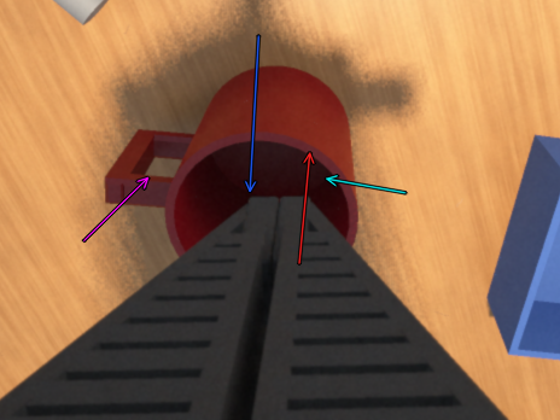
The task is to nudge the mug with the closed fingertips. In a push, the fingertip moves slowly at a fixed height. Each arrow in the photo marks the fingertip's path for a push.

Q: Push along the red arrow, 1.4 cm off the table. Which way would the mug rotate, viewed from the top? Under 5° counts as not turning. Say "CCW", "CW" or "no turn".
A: CCW
